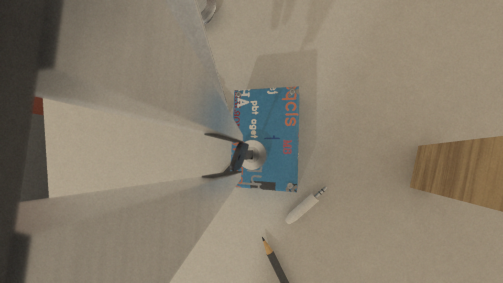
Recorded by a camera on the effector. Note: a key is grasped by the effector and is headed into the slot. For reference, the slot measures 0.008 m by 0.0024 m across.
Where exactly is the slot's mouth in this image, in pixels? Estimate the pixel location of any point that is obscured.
(251, 154)
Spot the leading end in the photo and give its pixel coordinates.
(251, 154)
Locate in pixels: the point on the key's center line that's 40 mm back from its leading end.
(237, 156)
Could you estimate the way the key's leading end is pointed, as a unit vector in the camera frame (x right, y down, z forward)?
[0.23, 0.04, 0.97]
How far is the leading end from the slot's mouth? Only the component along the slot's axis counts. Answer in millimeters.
Can't tell exactly at this size: about 0 to 3 mm. A closer look would settle it.
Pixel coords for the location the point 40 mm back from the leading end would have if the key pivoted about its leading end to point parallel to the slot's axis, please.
(235, 153)
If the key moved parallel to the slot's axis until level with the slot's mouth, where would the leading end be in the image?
(251, 154)
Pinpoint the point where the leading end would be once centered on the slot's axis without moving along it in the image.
(251, 154)
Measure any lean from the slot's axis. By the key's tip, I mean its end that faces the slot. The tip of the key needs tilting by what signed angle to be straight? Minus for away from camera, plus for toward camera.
+2°
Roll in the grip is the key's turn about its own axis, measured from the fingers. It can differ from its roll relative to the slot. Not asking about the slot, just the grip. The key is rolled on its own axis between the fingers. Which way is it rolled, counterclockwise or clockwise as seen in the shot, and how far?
Clockwise, 19°
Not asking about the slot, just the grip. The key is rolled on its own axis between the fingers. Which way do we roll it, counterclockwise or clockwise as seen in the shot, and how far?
Counterclockwise, 19°
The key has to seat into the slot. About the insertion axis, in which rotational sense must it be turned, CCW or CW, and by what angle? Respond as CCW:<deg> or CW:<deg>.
CCW:19
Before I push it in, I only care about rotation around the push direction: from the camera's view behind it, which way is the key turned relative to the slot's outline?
Clockwise
